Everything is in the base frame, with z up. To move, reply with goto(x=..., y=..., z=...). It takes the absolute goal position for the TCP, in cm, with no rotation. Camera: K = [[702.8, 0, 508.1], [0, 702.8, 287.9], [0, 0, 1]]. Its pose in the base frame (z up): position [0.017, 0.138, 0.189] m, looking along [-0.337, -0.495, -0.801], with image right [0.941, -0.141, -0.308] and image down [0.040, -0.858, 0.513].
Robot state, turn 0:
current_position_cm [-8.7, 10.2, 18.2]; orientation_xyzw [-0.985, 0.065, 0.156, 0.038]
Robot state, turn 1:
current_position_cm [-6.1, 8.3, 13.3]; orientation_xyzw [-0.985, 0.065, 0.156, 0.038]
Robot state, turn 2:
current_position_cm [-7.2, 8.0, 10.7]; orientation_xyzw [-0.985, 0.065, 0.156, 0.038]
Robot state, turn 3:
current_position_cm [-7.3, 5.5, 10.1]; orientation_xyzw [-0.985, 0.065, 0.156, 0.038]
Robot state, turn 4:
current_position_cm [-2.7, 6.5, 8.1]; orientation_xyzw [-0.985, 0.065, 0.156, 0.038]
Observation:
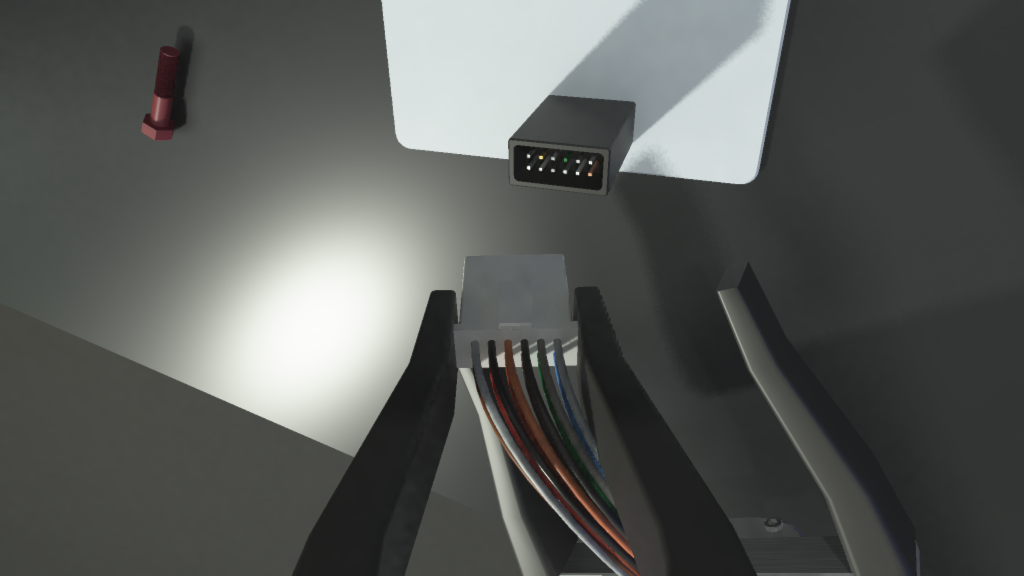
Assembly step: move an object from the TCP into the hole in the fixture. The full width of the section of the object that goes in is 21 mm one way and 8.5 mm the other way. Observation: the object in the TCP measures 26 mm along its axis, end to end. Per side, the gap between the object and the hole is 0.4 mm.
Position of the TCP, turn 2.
[-7.2, 8.0, 10.7]
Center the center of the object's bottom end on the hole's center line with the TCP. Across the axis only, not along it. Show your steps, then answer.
Now at [-2.7, 6.5, 8.1]
Move by [0.3, 1.2, 0.0]
x: -2.7 + 0.3 = -2.4
y: 6.5 + 1.2 = 7.7
z: 8.1 + 0.0 = 8.1
Answer: goto(x=-2.4, y=7.7, z=8.1)
